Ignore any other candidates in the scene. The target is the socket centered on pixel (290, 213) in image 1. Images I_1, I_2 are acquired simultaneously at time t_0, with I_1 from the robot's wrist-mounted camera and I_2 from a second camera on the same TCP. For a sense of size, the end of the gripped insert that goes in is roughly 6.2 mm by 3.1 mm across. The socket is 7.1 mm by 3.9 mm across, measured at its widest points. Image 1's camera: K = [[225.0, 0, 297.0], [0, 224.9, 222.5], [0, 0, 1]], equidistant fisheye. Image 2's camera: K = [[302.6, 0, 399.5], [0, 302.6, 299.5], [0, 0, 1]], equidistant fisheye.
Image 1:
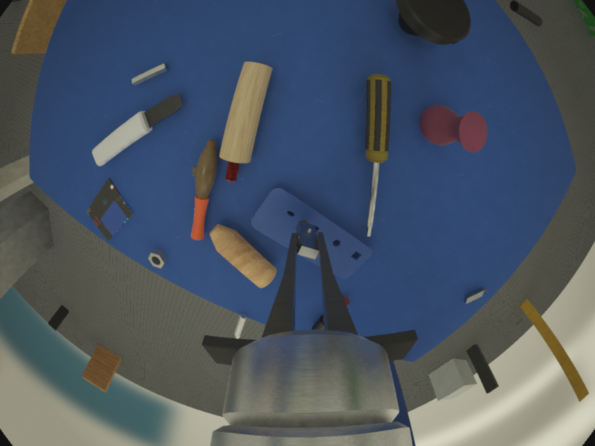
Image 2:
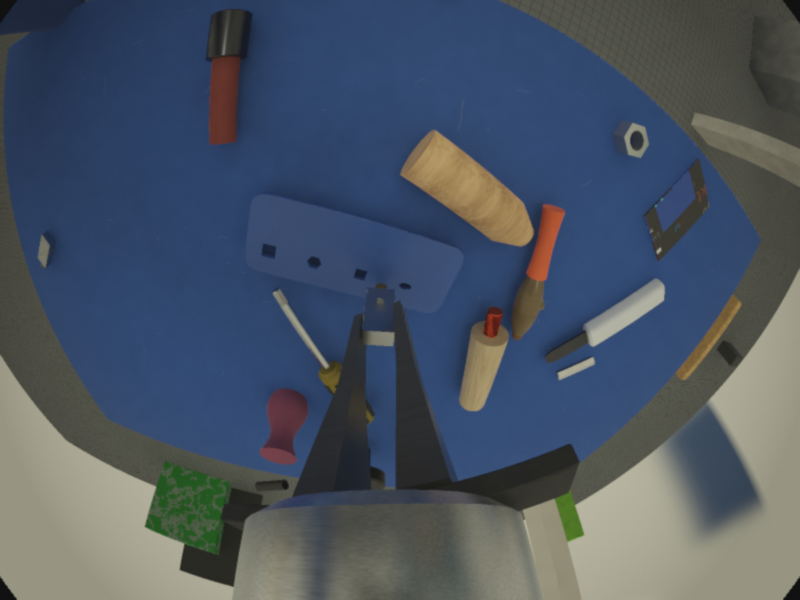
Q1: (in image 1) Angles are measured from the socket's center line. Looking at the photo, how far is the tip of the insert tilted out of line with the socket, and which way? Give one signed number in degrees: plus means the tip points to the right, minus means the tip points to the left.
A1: -2°
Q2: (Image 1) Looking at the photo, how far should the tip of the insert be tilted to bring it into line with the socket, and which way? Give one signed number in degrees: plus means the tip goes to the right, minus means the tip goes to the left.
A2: 2°
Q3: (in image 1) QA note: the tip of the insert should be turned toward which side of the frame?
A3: Right
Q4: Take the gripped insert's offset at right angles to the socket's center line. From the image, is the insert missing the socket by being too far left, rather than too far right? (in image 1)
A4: No
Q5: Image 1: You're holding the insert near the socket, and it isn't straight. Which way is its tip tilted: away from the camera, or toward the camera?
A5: toward
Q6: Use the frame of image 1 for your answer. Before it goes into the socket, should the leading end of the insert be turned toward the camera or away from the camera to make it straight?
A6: away
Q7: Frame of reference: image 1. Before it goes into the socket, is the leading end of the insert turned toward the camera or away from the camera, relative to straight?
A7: toward
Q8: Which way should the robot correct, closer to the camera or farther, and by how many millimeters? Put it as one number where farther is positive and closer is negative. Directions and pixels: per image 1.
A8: -6.4 mm
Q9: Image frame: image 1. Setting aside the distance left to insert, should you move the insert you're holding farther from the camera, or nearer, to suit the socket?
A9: Nearer
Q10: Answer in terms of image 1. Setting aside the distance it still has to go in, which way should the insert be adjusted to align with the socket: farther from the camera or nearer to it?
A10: Nearer
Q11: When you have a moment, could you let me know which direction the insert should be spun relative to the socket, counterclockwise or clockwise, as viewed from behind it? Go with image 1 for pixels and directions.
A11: Clockwise
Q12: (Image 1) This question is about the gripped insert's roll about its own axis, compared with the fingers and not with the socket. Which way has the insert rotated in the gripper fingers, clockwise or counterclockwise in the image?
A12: Clockwise
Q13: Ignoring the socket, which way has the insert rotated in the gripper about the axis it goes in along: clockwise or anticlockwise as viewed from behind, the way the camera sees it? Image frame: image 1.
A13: clockwise
